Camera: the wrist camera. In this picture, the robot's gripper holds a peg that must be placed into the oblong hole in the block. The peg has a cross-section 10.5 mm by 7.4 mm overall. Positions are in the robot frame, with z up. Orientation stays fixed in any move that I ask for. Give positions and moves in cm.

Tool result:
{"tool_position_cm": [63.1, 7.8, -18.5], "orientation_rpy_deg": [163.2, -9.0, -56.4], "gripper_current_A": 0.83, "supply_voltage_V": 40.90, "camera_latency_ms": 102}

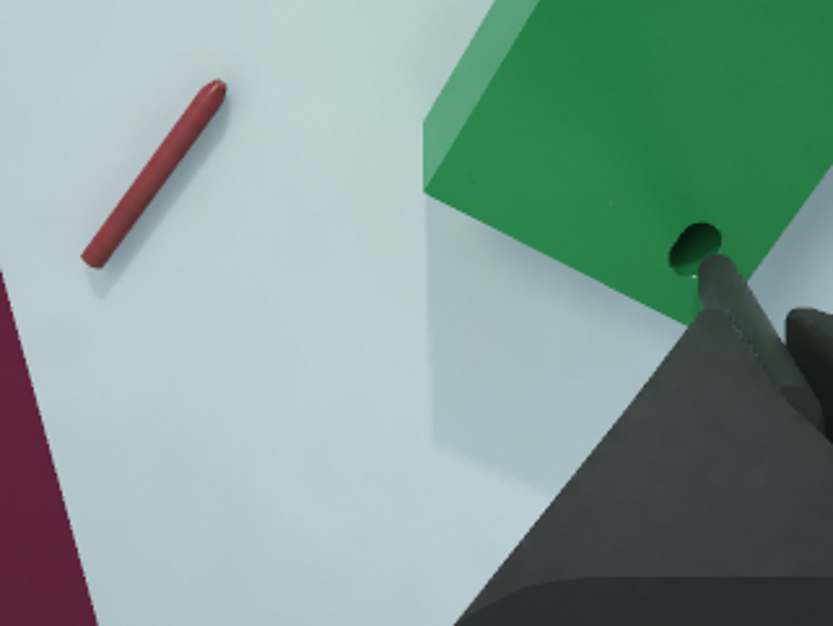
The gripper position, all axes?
[63.1, 7.8, -18.5]
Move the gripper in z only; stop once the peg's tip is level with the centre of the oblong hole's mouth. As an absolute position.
[63.1, 7.8, -19.0]
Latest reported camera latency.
102 ms
